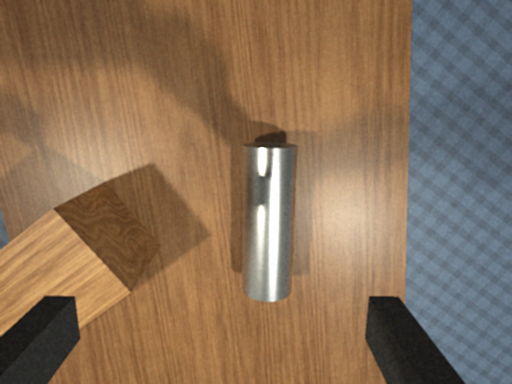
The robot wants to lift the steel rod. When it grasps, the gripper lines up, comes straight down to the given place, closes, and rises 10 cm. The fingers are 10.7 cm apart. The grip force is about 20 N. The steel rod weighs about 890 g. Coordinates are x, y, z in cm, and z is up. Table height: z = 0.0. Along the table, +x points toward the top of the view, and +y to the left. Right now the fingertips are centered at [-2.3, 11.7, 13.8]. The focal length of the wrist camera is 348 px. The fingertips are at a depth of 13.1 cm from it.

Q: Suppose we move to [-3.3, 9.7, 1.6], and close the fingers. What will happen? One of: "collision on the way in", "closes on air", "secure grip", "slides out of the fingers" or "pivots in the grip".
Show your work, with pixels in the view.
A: Open fingertips: [190, 228] and [338, 228]
Their height above the table: 1.6 cm
Way in: clear.
The fingers overlap it by 2.1 cm from their tips.
Width at the pads: 3.6 cm
Once gripped, the pads press on it head-on.
Weight: about 890 g
Center of mass: [268, 220], 0.7 cm horizontally from the middle of where it's gripped
The pads can hold that.
Answer: secure grip

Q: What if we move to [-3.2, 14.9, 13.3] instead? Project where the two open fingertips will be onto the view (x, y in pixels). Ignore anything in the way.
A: [6, 326] and [279, 327]

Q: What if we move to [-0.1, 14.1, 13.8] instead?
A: [5, 259] and [304, 259]

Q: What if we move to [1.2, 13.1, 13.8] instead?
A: [27, 225] and [333, 226]
